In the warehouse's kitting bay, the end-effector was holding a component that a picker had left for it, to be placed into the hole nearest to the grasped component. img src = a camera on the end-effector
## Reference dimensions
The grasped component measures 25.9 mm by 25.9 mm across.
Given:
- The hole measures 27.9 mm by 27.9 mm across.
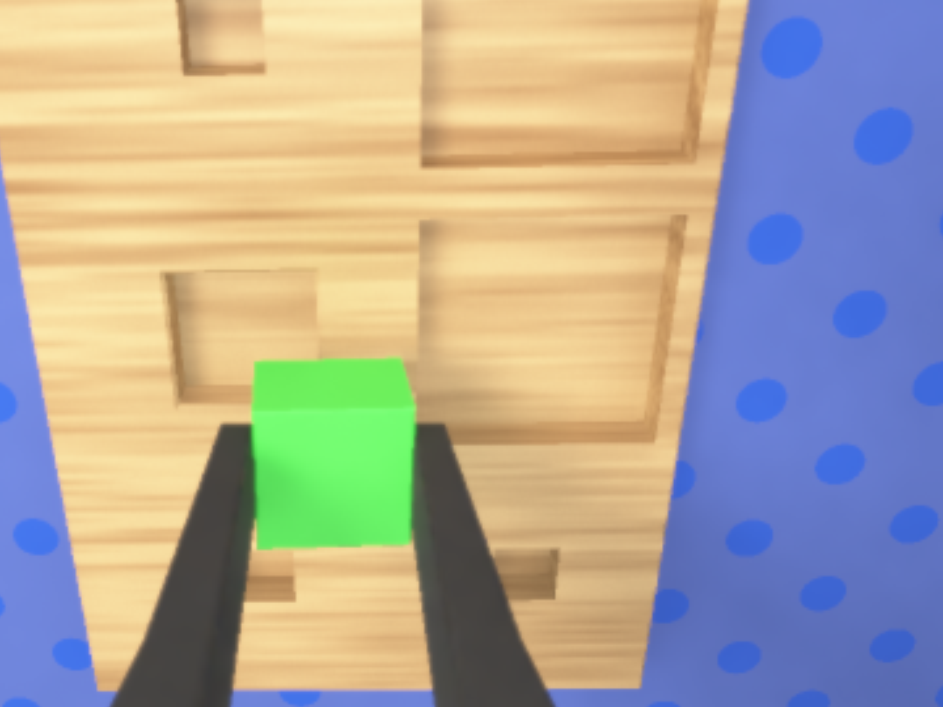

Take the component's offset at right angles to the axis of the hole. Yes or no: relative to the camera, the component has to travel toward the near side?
Yes
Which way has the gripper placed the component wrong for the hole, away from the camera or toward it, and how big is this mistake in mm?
Away from the camera, 7.3 mm.
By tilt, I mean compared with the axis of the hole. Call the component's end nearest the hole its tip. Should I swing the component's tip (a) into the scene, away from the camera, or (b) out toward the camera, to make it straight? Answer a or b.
b
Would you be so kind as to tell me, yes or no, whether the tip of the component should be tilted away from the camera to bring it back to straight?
No
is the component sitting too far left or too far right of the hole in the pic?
too far right
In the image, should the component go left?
Yes
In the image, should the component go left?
Yes
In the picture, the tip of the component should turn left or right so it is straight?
right
